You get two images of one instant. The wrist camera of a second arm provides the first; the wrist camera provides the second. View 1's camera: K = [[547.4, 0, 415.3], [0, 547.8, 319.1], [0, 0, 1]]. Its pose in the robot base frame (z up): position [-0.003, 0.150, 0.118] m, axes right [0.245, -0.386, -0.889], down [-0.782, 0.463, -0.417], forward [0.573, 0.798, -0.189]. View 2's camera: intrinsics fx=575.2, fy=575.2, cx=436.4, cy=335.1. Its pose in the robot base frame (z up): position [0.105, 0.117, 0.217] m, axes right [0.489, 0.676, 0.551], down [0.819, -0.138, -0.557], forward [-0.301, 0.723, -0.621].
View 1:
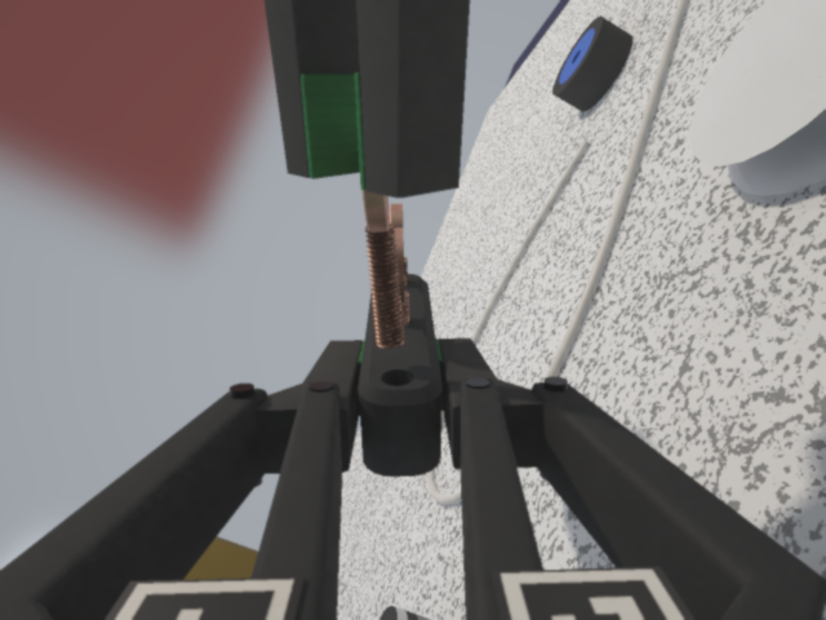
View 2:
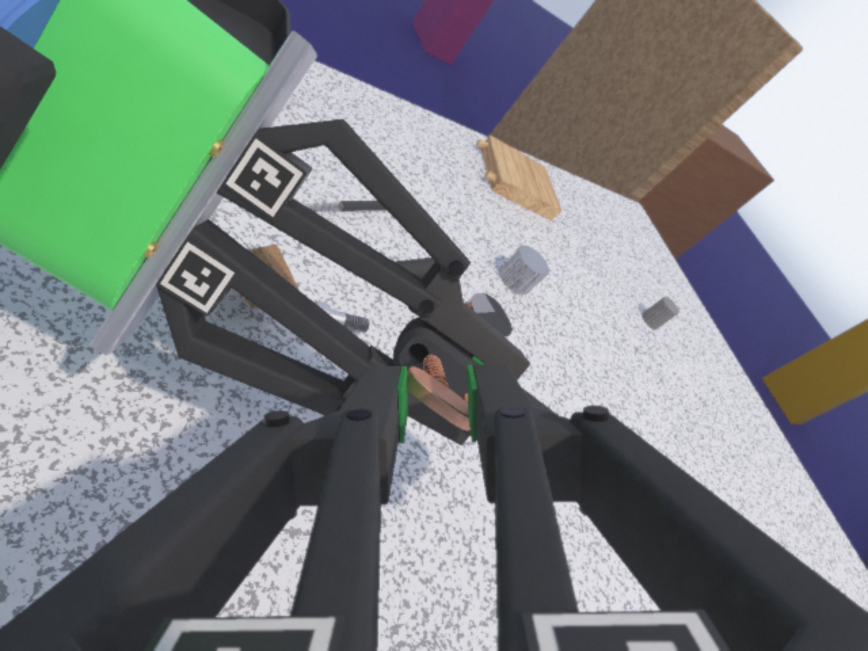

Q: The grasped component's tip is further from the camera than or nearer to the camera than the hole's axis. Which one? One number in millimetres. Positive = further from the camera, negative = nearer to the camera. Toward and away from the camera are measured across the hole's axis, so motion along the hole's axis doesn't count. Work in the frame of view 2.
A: 1.2
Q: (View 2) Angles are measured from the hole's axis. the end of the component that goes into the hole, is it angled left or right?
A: left
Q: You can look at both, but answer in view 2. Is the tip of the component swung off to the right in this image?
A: No.
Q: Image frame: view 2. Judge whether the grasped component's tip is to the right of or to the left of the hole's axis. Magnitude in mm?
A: 4.6 mm right
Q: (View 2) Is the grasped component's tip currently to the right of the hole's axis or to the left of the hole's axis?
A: Right
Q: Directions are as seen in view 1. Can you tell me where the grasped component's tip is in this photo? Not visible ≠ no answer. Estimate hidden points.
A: (390, 343)
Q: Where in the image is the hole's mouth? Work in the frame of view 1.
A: (397, 377)
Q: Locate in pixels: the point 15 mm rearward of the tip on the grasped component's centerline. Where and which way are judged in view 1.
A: (384, 273)
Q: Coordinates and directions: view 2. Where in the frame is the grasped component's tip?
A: (431, 363)
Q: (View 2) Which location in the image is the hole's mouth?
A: (418, 353)
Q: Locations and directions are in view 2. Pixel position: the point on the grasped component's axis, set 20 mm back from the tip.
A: (436, 383)
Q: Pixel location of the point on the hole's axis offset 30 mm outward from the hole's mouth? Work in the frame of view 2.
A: (413, 382)
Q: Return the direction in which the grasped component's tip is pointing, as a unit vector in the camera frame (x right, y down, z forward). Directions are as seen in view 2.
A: [-0.08, -0.23, 0.97]
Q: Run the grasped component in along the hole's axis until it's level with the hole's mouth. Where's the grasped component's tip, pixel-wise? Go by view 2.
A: (431, 358)
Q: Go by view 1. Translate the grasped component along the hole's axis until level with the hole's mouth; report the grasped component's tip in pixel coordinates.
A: (391, 366)
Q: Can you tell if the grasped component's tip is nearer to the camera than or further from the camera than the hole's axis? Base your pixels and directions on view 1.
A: Further
